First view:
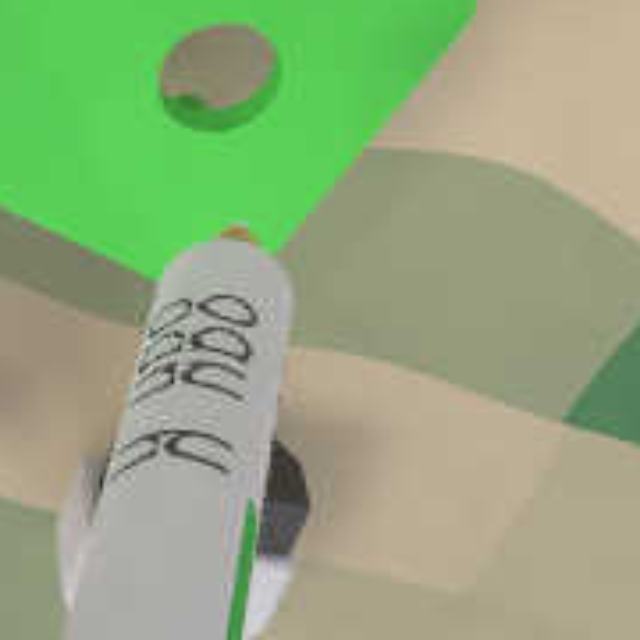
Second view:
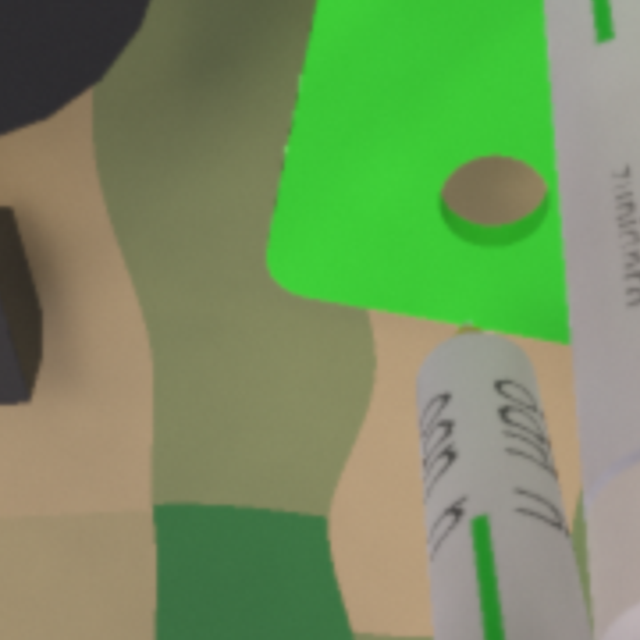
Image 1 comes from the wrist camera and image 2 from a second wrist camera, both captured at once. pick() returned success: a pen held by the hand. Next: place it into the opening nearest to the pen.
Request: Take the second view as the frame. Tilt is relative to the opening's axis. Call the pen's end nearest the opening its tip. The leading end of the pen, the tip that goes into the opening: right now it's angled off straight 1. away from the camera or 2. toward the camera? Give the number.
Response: 1
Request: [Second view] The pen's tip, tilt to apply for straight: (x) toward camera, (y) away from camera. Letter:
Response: x
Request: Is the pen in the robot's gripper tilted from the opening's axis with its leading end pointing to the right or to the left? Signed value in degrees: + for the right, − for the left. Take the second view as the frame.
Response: -3
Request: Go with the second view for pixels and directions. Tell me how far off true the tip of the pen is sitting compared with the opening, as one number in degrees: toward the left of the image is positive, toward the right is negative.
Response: 3°
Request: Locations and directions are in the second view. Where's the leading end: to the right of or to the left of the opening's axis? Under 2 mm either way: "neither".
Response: left
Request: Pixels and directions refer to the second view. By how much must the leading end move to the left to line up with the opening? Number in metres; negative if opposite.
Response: -0.003
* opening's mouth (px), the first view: (219, 78)
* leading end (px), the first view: (240, 225)
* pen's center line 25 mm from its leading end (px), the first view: (205, 386)
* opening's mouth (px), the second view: (494, 202)
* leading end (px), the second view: (467, 327)
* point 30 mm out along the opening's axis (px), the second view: (500, 408)
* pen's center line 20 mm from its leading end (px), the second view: (482, 430)
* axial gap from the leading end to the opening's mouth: 0.018 m
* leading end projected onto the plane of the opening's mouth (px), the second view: (466, 206)
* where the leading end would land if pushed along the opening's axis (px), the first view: (212, 106)
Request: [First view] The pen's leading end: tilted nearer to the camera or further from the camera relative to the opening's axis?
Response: further
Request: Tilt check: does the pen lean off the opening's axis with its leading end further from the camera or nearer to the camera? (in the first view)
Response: further
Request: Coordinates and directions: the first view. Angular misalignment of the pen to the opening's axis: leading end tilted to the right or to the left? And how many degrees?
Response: 11° right
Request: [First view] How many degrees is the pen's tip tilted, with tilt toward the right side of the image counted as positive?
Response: 11°
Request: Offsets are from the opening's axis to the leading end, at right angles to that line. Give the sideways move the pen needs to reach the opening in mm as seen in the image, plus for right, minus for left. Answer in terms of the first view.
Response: +1 mm
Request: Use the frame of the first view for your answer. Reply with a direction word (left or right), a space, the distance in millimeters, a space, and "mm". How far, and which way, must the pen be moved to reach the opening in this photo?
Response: right 1 mm
